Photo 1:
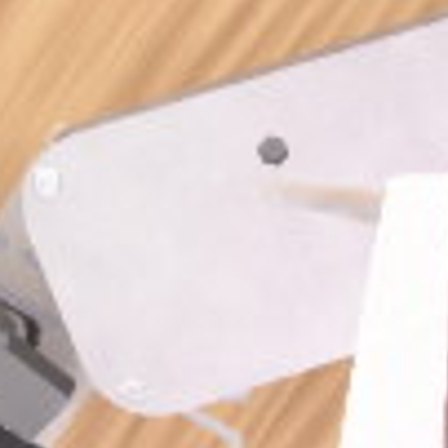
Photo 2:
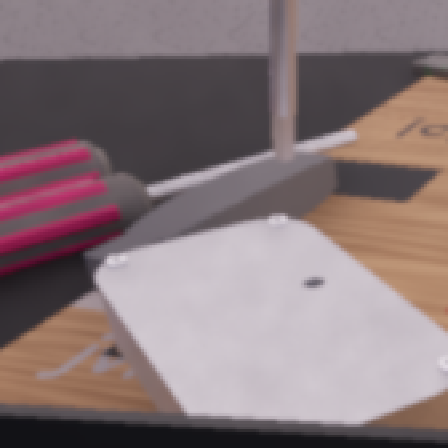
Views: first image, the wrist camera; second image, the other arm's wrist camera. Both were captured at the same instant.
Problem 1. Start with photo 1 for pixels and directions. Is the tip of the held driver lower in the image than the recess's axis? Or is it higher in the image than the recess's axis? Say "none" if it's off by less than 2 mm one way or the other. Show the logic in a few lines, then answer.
Tip at (270, 192), recess at (273, 150)
Gap along the axis ≈ 26.0 mm
Pushed straight in, it lands at (265, 160)
Its miss has a component of 9.6 px toward the bottom of the picture
Scale that way ≈ 6.58 px/mm
Offset = 9.6 / 6.58 = 1.5 mm
So: none

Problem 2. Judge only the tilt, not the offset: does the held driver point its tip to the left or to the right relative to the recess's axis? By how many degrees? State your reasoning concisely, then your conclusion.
Tip at (270, 192)
20 mm back along its center line: (332, 201)
If it were straight, that would be at (275, 223)
The difference has a component of 59.1 px to the right
At about 8.3 px/mm, that's 59.1 / 8.3 = 7.1 mm
Its back end leans asin(7.1 / 20) = 21° that way, so its tip points to the left
So: Left, 21°

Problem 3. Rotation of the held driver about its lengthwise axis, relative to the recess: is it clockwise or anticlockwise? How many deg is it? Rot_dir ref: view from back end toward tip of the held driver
Can't tell exactly from this view: somewhere between 6° clockwise and 30° anticlockwise. A closer look or another angle would help.

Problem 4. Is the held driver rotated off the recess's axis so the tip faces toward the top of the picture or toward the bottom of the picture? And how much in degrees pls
Down, 6°

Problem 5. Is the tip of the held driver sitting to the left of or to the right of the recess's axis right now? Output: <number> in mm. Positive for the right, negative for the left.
-1.2

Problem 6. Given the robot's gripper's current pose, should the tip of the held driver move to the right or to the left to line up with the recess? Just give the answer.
Right

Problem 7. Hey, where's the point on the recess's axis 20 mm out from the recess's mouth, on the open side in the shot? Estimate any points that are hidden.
(277, 173)

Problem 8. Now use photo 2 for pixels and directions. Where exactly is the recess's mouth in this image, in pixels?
(313, 283)

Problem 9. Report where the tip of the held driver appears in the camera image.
(283, 155)

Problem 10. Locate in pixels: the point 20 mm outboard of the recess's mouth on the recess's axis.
(297, 187)

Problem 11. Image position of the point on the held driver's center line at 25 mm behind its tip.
(282, 34)

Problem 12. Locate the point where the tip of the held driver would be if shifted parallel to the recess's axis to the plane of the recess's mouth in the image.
(305, 281)
